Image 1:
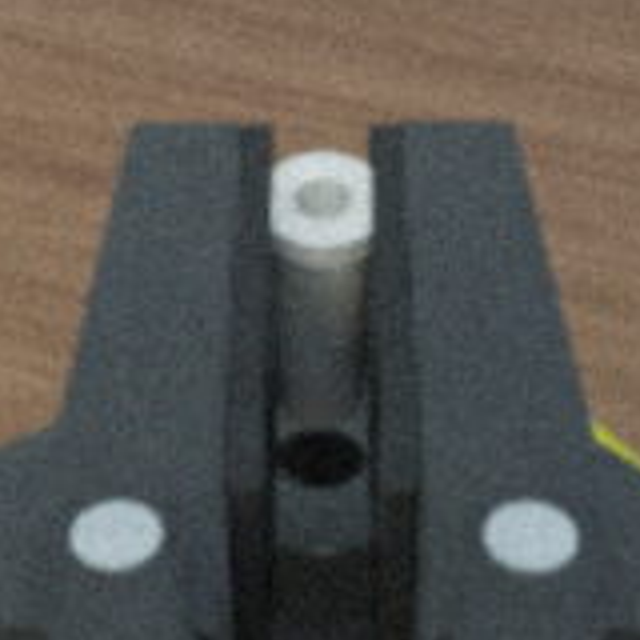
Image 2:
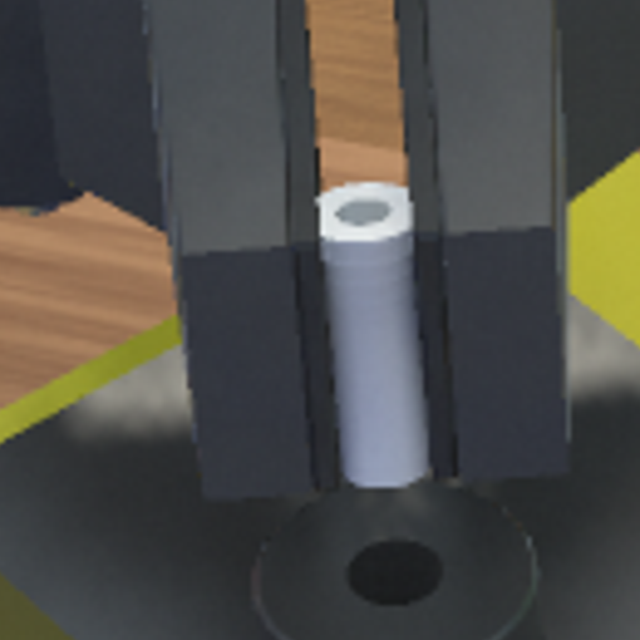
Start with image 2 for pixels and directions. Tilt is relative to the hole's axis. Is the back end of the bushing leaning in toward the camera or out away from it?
away

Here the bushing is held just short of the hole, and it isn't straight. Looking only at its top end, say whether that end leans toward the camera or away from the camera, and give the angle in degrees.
Away from the camera, 12°

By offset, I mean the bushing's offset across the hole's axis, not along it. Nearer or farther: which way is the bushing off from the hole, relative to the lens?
Farther

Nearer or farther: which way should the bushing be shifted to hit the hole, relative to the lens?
Nearer

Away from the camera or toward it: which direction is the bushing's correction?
Toward the camera.
